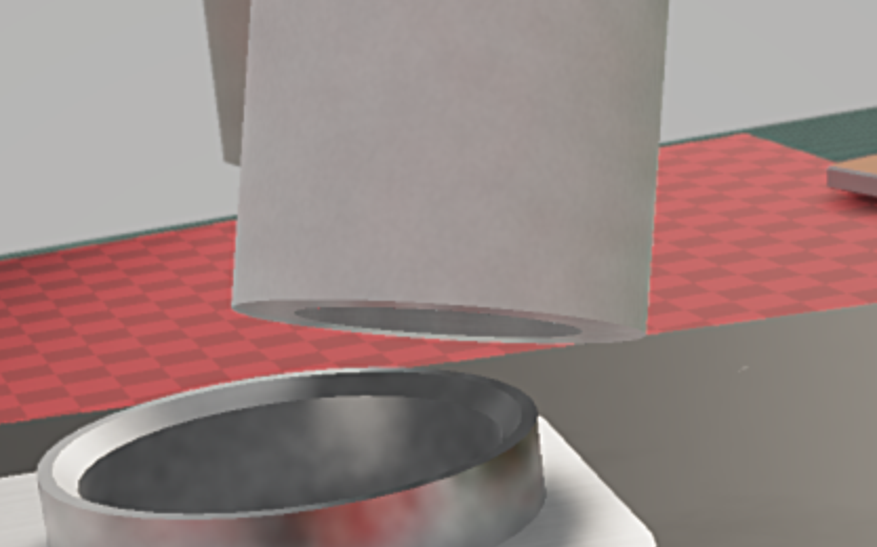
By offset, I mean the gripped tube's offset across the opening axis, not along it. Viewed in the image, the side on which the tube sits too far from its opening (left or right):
Right
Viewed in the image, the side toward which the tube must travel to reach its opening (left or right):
Left
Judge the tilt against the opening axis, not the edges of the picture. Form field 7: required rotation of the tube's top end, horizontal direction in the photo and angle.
Left, 11°
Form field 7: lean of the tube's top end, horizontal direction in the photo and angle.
Right, 11°
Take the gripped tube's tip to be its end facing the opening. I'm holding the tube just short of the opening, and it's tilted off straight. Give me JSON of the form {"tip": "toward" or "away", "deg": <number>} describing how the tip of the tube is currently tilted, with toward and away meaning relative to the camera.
{"tip": "toward", "deg": 18}
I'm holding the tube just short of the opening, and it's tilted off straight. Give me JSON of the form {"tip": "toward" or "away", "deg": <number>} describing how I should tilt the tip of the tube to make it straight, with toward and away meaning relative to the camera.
{"tip": "away", "deg": 18}
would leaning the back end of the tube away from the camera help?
no
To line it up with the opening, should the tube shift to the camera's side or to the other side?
the camera's side
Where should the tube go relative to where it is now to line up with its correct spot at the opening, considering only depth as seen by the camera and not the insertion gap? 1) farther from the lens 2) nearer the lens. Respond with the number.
2
